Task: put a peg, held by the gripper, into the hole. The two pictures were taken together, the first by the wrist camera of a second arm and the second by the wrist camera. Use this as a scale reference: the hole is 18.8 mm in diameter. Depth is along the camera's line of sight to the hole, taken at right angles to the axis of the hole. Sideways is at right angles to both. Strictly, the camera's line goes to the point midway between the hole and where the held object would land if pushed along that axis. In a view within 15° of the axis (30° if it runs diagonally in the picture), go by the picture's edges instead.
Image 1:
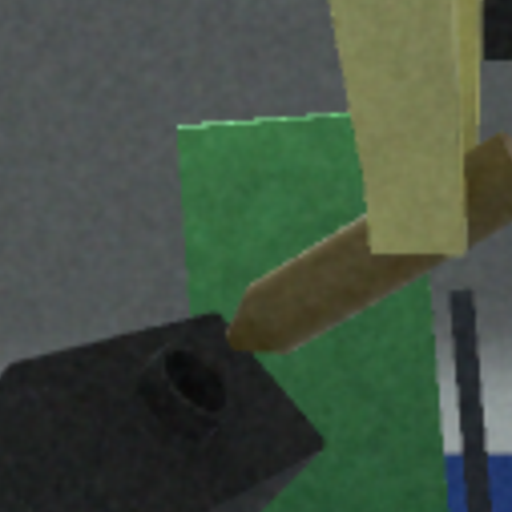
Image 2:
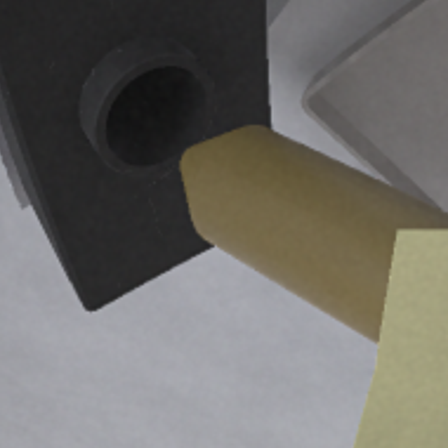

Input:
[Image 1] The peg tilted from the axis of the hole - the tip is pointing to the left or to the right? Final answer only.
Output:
Left
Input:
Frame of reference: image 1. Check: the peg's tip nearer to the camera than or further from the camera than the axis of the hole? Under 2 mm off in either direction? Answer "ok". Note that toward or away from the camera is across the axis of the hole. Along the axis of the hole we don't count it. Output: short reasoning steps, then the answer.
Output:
Image 1: tip at (232, 340), hole at (195, 380)
Image 2: tip at (193, 160), hole at (157, 117)
Let g be the gap along the axis, d the offset away from image 1's camera, and s the offset to the right in image 1
s ≈ 0.1 mm
In image 1 it looks 12.8 mm out along the axis: 0.88 g + 0.48 d = 12.8
In image 2 it looks 8.9 mm out along the axis: 0.6 g - 0.79 d + 0.12 s = 8.9
Solving: g = 14.6 mm, d = -0.1 mm
Answer: ok
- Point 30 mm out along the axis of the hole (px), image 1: (272, 297)
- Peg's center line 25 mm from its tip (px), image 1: (317, 290)
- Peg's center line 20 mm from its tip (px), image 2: (282, 208)
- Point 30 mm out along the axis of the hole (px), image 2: (239, 215)
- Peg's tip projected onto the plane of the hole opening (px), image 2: (157, 117)
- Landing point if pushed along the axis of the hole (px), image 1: (195, 380)
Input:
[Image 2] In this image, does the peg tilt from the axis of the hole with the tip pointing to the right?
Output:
No
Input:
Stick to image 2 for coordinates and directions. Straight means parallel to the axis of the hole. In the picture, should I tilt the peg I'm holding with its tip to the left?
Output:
No
